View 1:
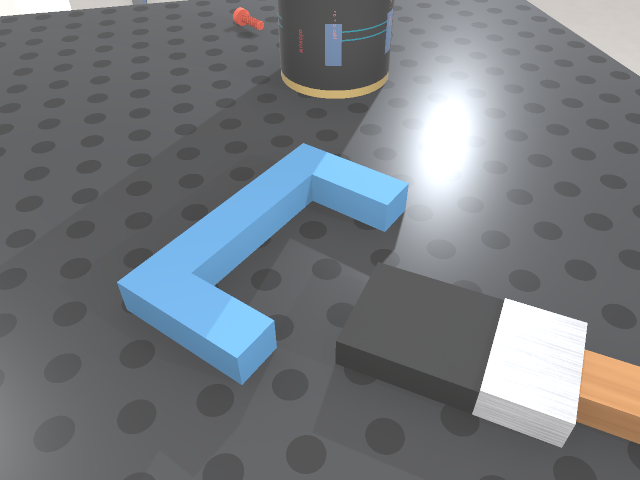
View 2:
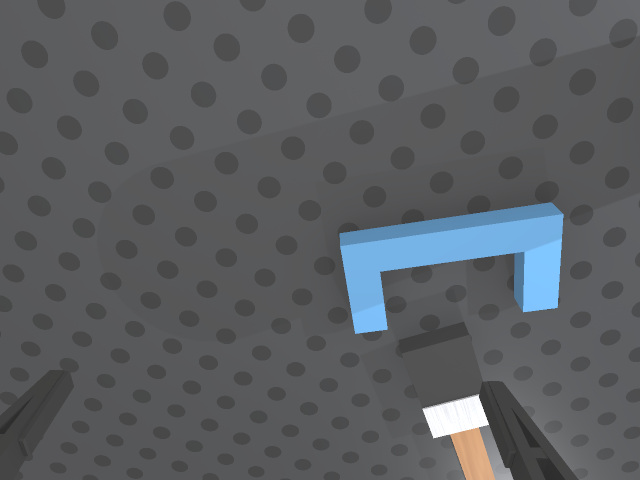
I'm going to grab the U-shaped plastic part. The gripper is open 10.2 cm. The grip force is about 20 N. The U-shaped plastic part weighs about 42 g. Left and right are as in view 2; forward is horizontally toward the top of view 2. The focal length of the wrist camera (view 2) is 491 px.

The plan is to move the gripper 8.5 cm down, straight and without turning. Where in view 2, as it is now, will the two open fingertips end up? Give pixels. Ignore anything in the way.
[169, 229] and [421, 235]

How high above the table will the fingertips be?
5.2 cm

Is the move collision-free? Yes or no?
Yes

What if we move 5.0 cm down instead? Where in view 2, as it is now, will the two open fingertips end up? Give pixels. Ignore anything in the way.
[139, 274] and [439, 282]

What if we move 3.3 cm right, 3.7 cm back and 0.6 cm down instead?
[223, 460] and [568, 469]

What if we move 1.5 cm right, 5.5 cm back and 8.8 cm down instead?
[221, 333] and [442, 339]
